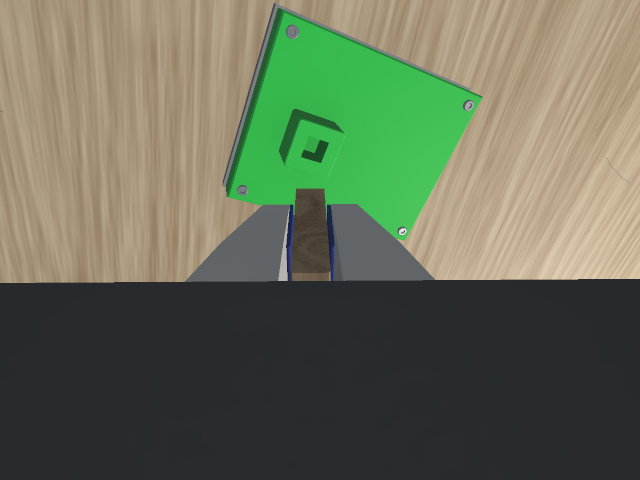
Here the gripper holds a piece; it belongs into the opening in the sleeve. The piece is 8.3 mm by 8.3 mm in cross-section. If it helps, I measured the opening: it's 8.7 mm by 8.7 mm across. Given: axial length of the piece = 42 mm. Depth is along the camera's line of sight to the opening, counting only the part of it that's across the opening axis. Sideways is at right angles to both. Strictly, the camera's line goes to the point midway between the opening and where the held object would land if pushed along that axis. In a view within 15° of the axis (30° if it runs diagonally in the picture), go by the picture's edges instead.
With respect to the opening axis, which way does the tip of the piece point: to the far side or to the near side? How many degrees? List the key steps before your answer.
Tip at x=310, y=200
30 mm back along its center line: x=310, y=255
If it were straight, that would be at x=336, y=255
The difference has a component of 11.1 px to the near side
At about 3.42 px/mm, that's 11.1 / 3.42 = 3.2 mm
Its tail end leans asin(3.2 / 30) = 6° that way, so its tip points to the far side
Final answer: far side, 6°
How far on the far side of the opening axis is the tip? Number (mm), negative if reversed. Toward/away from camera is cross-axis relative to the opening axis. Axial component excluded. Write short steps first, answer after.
Tip at x=310, y=200, opening at x=314, y=149
Gap along the axis ≈ 44.9 mm
Pushed straight in, it lands at x=286, y=150
Its miss has a component of 14.0 px to the near side
Scale that way ≈ 2.44 px/mm
Offset = 14.0 / 2.44 = 5.7 mm
Final answer: -5.7
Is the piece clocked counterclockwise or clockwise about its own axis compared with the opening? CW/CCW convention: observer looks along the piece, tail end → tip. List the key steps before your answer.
Across its tip, its midline runs from x=296, y=200 to x=324, y=200
Matched to the opening, that would run from x=297, y=196 to x=323, y=205
So it's rolled about 21° counterclockwise
Final answer: counterclockwise
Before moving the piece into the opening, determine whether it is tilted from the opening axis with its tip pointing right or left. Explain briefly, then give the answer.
Tip at x=310, y=200
30 mm back along its center line: x=310, y=255
If it were straight, that would be at x=336, y=255
The difference has a component of 21.8 px left
At about 4.22 px/mm, that's 21.8 / 4.22 = 5.2 mm
Its tail end leans asin(5.2 / 30) = 10° that way, so its tip points right
Final answer: right
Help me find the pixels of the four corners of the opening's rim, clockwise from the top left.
x=308, y=136, x=328, y=142, x=320, y=163, x=300, y=157
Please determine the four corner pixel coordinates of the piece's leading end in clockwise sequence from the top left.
x=296, y=188, x=324, y=187, x=323, y=213, x=296, y=213
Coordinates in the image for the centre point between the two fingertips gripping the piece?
x=310, y=232
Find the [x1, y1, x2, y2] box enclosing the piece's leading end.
[296, 187, 324, 213]
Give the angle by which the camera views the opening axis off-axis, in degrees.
23°
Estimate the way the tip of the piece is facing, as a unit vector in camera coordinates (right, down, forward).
[-0.01, -0.52, 0.85]
